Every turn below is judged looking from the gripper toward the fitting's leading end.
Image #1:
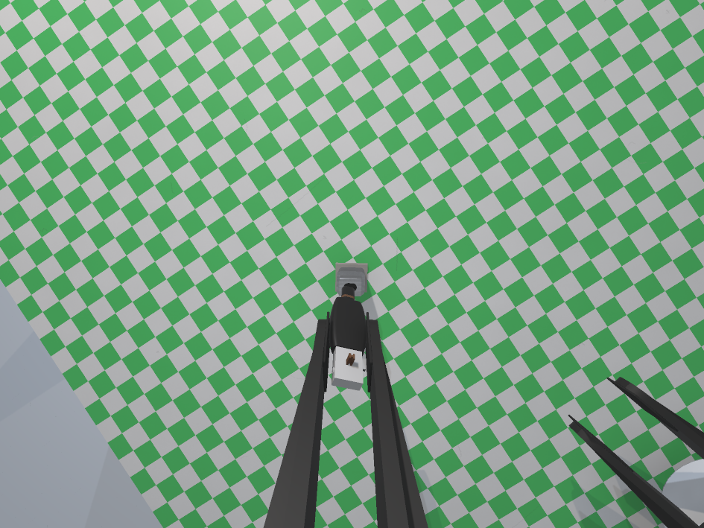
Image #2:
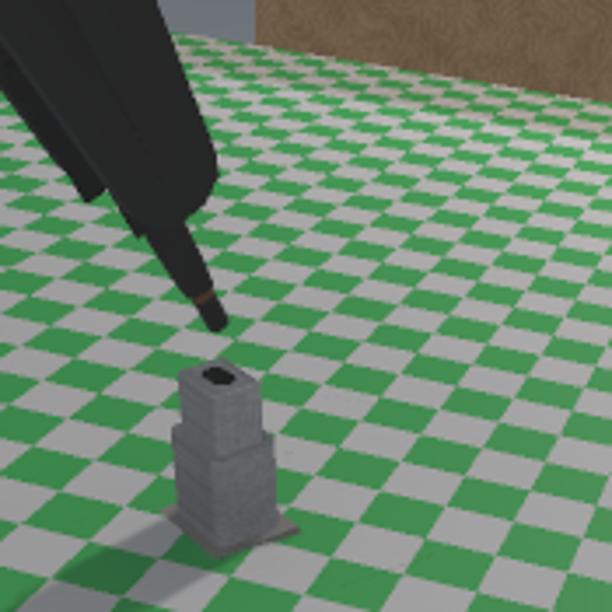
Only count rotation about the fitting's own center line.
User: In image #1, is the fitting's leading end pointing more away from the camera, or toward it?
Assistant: away
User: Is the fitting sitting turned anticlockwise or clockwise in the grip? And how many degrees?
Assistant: clockwise, 16 deg
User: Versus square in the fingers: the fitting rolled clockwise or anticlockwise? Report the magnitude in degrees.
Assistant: clockwise, 16 deg
